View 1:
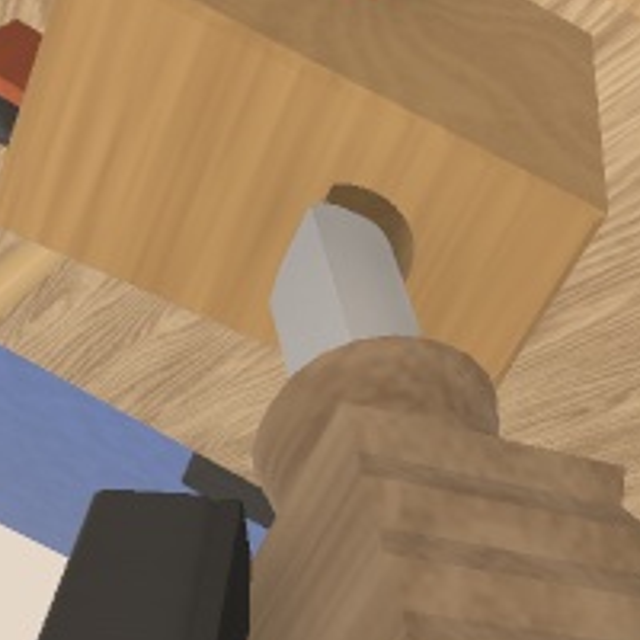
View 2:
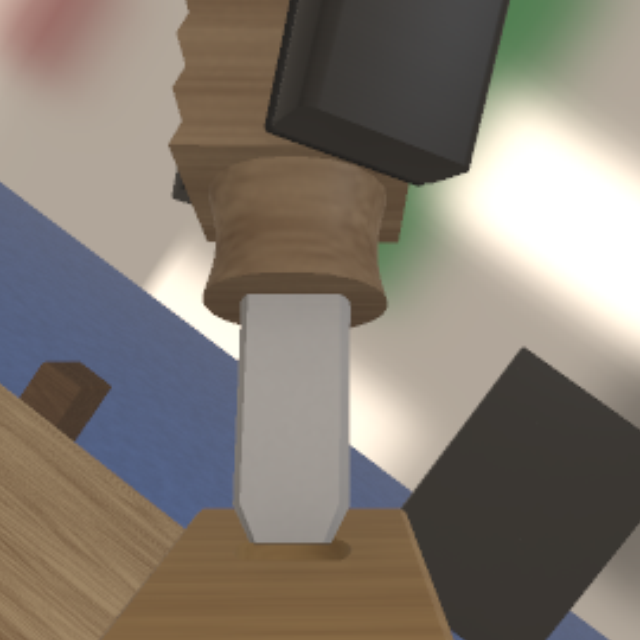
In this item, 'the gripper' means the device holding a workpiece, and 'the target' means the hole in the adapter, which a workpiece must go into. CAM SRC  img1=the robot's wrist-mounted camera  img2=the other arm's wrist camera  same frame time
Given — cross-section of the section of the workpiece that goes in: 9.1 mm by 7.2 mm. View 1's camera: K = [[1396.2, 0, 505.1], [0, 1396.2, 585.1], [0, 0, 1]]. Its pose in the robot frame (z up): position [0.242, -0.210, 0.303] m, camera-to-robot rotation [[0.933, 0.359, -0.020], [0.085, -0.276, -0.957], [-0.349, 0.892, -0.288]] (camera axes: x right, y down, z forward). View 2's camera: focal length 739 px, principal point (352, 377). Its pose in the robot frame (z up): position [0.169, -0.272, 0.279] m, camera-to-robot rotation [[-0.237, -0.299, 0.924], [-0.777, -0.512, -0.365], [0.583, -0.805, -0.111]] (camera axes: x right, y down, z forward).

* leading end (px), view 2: (290, 543)
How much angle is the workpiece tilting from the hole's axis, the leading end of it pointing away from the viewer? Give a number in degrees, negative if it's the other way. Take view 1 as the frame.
-5
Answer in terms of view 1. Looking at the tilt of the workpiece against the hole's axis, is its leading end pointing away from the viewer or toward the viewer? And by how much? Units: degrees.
toward, 5°
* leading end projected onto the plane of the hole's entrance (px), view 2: (290, 557)
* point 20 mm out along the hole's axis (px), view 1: (313, 412)
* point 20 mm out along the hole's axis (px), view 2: (291, 299)
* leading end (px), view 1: (319, 243)
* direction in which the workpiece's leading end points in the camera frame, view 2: [0.00, 0.97, -0.25]
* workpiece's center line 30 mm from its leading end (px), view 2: (298, 192)
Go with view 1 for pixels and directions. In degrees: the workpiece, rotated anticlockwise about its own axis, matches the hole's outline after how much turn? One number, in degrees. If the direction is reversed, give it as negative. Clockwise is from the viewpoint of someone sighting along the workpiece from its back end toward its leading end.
0
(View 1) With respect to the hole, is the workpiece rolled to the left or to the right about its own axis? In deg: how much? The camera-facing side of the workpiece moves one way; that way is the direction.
0°
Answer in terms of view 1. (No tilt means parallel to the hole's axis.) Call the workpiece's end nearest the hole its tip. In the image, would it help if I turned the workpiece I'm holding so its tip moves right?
Yes
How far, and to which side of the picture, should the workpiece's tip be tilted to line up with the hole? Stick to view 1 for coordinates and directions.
17° to the right
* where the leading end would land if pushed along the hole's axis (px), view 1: (320, 235)
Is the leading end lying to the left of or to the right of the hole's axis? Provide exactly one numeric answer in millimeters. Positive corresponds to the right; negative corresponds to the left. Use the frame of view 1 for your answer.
-1.9
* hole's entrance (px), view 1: (346, 248)
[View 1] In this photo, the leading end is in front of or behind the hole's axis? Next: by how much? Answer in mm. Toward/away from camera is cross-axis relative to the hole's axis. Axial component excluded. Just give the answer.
in front, 0.5 mm
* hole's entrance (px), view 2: (292, 549)
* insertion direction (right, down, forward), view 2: [0.00, 1.00, 0.06]
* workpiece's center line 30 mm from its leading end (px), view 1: (415, 568)
